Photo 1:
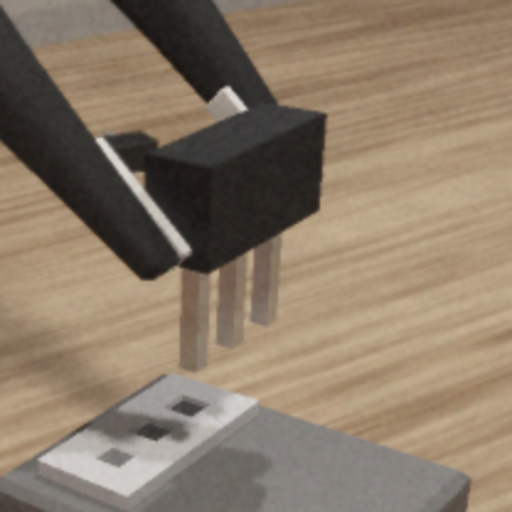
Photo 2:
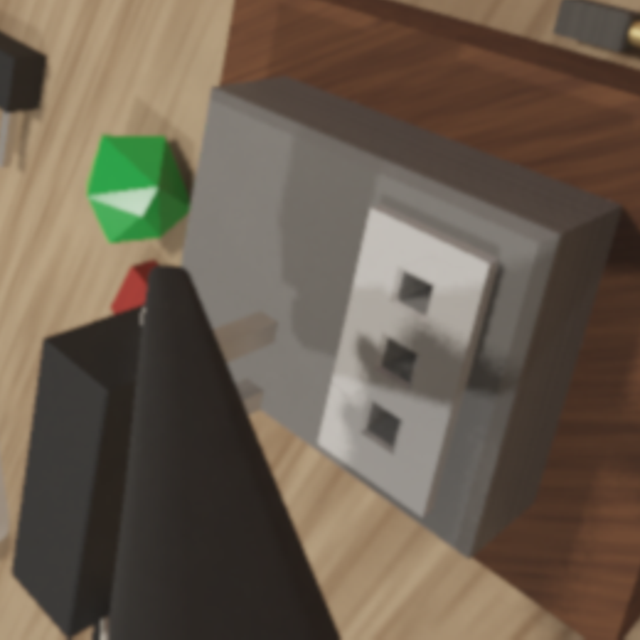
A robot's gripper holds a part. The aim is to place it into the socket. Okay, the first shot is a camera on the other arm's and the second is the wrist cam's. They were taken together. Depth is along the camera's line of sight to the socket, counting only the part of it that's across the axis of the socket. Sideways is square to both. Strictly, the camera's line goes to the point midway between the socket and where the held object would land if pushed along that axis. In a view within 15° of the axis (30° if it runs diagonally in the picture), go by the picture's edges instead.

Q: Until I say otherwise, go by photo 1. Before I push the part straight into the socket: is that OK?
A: No. Move the part 13.8 mm to the left and 0.9 mm further from the camera. Then guide it straight in.

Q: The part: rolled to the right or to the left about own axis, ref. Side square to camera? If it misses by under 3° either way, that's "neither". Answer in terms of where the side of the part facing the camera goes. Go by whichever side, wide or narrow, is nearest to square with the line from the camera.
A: left
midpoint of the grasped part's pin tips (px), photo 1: [229, 343]
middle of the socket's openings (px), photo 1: [152, 429]
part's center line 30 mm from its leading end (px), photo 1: [236, 186]
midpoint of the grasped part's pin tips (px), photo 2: [253, 394]
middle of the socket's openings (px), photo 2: [396, 361]
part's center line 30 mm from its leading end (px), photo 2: [110, 463]
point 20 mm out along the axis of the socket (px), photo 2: [321, 400]
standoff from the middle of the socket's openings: 19.3 mm
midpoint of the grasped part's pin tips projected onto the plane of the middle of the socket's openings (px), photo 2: [326, 358]
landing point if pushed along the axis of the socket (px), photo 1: [224, 434]

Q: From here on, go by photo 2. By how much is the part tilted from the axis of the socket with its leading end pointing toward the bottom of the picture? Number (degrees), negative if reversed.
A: 0
